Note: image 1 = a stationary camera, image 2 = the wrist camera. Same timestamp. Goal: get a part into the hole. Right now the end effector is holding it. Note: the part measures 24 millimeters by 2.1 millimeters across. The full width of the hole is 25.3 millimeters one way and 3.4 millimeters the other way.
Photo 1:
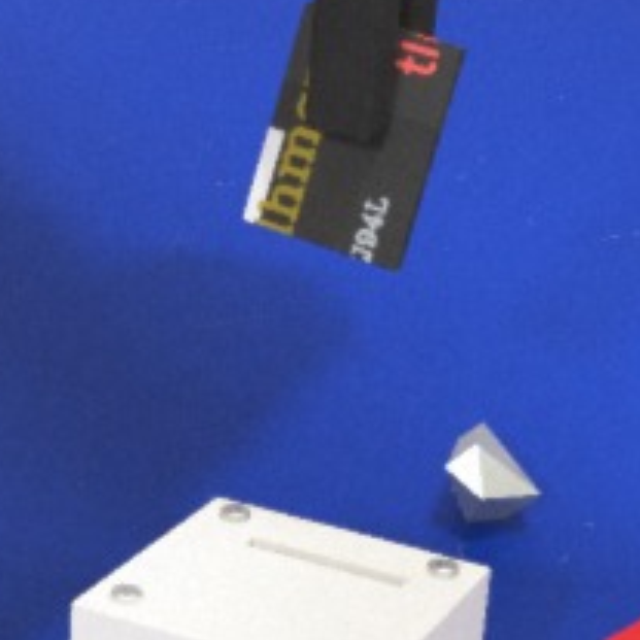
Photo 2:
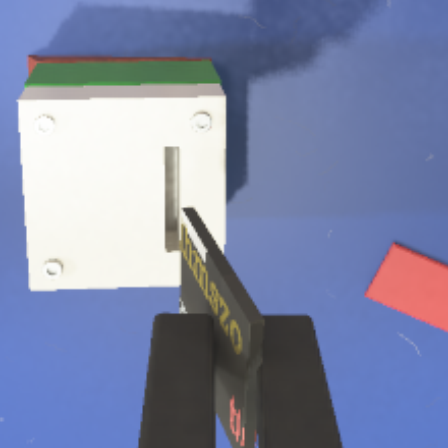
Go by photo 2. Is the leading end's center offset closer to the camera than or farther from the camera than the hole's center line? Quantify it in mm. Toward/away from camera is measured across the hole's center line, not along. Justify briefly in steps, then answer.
Photo 2: leading end at [185, 270], hole at [172, 200]
Photo 1: leading end at [320, 245], hole at [326, 561]
Let g be the gap along the axis, d the offset away from photo 2's camera, and s the offset to the right in photo 2
s ≈ 0.6 mm
In photo 2 it looks 11.8 mm out along the axis: 0.35 g + 0.94 d = 11.8
In photo 1 it looks 44.1 mm out along the axis: 0.91 g - 0.1 d + 0.4 s = 44.1
Solving: g = 47.6 mm, d = -5.2 mm
Answer: 5.2 mm closer
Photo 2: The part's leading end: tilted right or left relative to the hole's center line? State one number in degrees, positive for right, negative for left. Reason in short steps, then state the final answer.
Leading end at [185, 270]
30 mm back along its center line: [247, 387]
If it were straight, that would be at [201, 368]
The difference has a component of 43.4 px right
At about 7.51 px/mm, that's 43.4 / 7.51 = 5.8 mm
Its rear end leans asin(5.8 / 30) = 11° that way, so its leading end points left
Answer: -11
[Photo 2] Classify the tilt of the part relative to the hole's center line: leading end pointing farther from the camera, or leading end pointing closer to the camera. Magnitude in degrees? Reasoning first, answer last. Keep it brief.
Leading end at [185, 270]
30 mm back along its center line: [247, 387]
If it were straight, that would be at [201, 368]
The difference has a component of 29.8 px farther from the camera
At about 6.56 px/mm, that's 29.8 / 6.56 = 4.5 mm
Its rear end leans asin(4.5 / 30) = 9° that way, so its leading end points closer to the camera
Answer: 9° closer
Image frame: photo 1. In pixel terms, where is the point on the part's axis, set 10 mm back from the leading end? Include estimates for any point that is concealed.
[340, 177]
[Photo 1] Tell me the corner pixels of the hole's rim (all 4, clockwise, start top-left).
[244, 544], [254, 536], [410, 578], [401, 587]
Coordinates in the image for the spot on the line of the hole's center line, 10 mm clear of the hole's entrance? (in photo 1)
[332, 499]
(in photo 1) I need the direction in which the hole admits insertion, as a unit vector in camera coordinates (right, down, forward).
[-0.06, 0.94, 0.33]
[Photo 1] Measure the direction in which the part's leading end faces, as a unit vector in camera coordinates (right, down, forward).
[-0.27, 0.94, 0.19]
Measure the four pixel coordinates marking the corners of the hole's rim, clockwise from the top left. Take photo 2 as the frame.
[164, 147], [179, 146], [180, 251], [165, 252]
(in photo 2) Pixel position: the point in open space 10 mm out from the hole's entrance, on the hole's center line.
[174, 216]
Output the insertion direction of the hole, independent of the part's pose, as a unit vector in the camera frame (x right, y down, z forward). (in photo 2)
[-0.06, -0.28, 0.96]
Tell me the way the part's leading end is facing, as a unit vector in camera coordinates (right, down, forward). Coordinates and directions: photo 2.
[-0.27, -0.39, 0.88]
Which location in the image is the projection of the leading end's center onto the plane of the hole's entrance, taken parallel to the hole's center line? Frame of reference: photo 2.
[171, 178]
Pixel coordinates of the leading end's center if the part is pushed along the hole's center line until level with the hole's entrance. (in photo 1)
[294, 553]
